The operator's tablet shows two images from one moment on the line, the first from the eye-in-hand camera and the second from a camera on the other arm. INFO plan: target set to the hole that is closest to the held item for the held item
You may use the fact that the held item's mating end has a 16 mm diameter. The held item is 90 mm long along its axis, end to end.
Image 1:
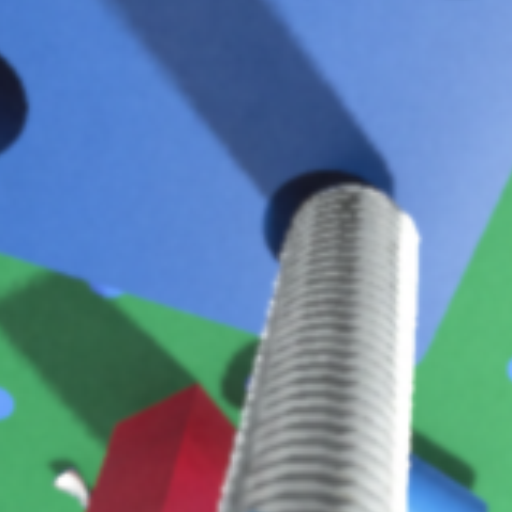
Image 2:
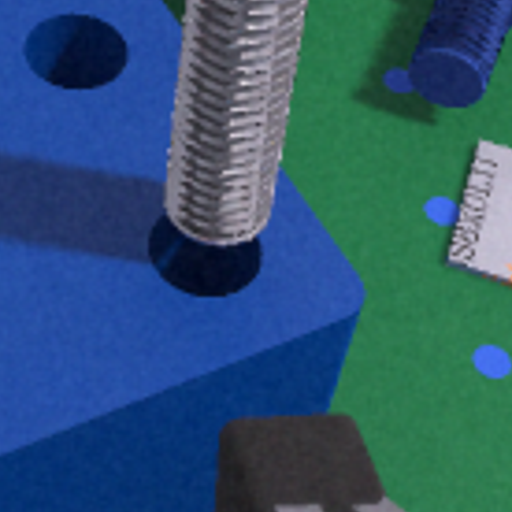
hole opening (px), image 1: [329, 228]
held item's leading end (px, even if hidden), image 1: [352, 240]
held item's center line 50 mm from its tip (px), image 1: [318, 474]
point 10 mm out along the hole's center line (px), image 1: [324, 265]
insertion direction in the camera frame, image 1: [-0.11, -0.44, 0.89]
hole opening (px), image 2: [205, 249]
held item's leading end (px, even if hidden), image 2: [216, 205]
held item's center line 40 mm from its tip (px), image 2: [245, 10]
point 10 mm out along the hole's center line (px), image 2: [213, 207]
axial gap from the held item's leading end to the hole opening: 6.1 mm
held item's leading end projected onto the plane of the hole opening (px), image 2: [211, 231]
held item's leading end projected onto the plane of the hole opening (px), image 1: [355, 218]
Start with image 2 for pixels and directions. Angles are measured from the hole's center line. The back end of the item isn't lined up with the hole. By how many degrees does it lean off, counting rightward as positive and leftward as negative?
-2°
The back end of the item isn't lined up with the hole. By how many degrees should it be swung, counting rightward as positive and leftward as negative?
+2°
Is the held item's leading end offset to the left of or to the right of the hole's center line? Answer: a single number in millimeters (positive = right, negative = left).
+0.4
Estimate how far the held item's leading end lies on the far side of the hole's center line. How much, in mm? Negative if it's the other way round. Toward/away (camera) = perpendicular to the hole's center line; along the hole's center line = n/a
+3.6
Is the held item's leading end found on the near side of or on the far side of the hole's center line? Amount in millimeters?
far side, 3.6 mm
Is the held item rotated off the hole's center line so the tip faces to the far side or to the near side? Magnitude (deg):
0°
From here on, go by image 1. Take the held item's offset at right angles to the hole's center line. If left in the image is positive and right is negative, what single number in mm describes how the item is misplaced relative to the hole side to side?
-3.1 mm
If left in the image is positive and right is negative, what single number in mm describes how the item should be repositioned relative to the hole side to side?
+3.1 mm
